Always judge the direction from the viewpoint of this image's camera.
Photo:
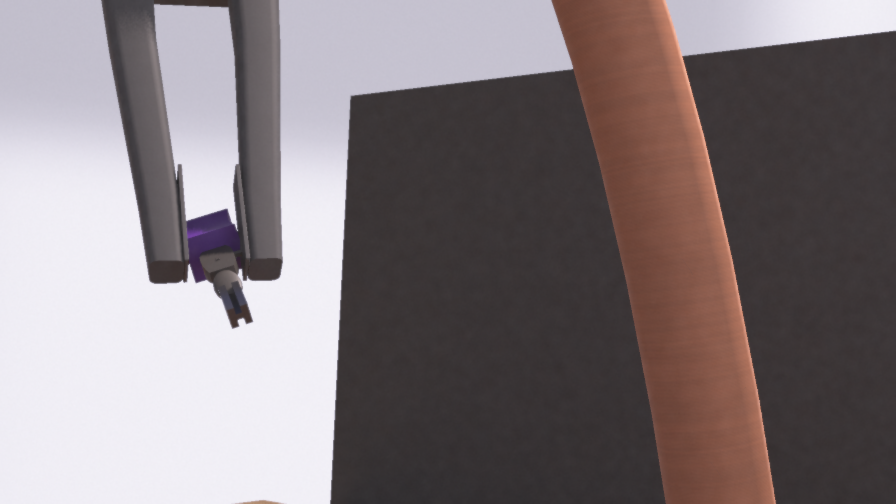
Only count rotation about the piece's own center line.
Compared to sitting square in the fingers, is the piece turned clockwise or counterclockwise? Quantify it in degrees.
counterclockwise, 17 deg
